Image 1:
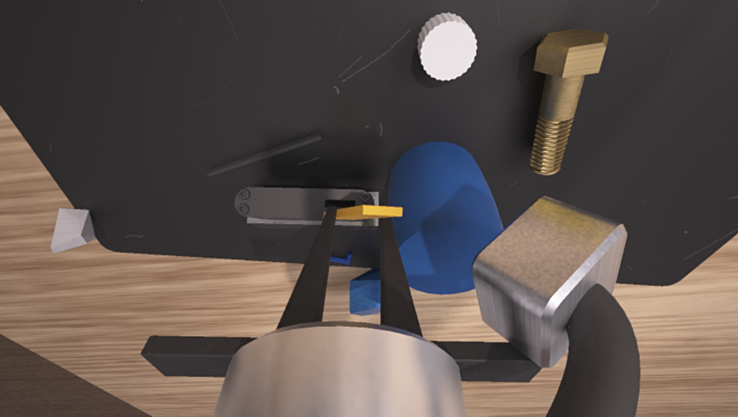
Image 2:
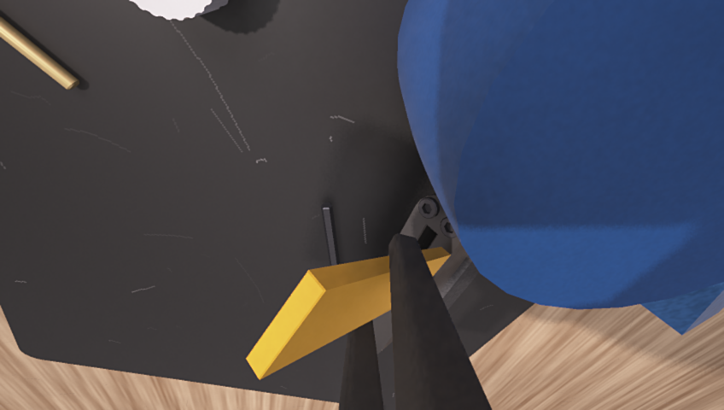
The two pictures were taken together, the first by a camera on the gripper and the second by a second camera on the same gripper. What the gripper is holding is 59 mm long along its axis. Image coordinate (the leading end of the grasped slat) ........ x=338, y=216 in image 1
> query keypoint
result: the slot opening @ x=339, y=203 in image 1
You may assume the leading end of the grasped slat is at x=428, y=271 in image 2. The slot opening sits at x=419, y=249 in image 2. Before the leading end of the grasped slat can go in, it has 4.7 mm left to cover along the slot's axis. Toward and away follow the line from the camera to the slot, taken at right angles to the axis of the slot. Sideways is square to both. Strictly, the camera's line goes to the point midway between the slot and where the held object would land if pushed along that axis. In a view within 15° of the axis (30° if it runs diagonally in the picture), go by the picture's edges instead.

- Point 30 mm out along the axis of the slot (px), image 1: x=333, y=197
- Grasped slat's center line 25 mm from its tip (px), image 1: x=353, y=214
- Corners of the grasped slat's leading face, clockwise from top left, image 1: x=323, y=212, x=352, y=213, x=352, y=219, x=323, y=218
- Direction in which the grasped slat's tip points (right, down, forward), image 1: [-0.40, 0.06, 0.92]
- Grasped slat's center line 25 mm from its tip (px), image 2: x=393, y=285
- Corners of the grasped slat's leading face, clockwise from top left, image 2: x=441, y=246, x=450, y=254, x=415, y=296, x=407, y=287
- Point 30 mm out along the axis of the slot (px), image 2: x=350, y=289
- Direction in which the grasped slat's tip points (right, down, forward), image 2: [0.48, 0.07, 0.88]
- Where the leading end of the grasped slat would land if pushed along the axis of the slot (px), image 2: x=436, y=266
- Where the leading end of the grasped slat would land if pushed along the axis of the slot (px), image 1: x=339, y=216
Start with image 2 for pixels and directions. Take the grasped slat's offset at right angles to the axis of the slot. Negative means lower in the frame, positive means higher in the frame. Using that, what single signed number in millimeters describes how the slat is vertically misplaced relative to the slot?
-7.1 mm
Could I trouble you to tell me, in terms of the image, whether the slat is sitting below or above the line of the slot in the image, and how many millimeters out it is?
Below, 7.1 mm
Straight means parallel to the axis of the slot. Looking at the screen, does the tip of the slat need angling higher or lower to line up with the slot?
Higher
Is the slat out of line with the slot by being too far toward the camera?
Yes
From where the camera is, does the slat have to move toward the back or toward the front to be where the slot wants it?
back
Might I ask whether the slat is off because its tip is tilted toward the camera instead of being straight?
No
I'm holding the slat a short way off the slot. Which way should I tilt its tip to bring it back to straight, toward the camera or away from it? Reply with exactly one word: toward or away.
toward
